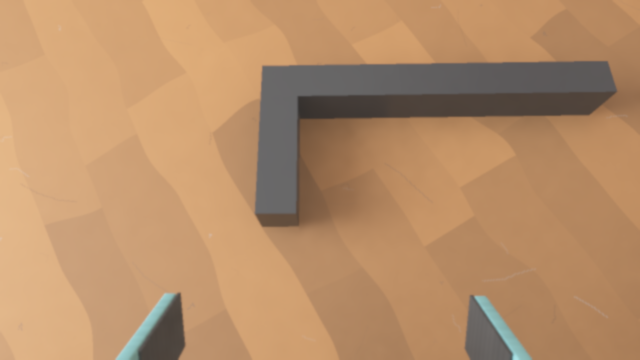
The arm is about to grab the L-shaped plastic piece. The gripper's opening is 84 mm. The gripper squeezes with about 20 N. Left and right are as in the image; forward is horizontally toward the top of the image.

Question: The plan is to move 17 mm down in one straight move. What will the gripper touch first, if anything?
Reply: Nothing

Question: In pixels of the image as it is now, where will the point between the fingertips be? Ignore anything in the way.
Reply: (324, 322)

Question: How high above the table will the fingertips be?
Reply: 24 mm
